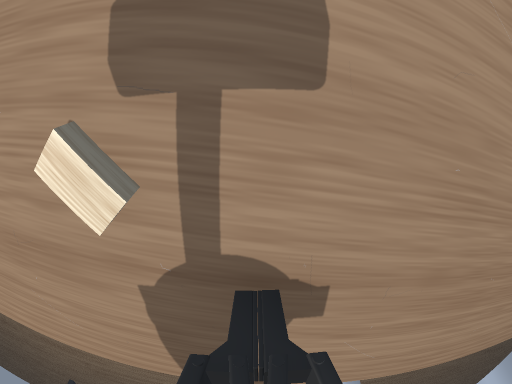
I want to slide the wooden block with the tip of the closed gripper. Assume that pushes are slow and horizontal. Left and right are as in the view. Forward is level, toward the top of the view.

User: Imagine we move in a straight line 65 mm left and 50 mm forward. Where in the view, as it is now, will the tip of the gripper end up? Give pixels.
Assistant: (101, 207)

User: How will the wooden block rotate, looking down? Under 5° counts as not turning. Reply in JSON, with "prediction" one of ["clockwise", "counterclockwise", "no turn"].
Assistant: {"prediction": "clockwise"}
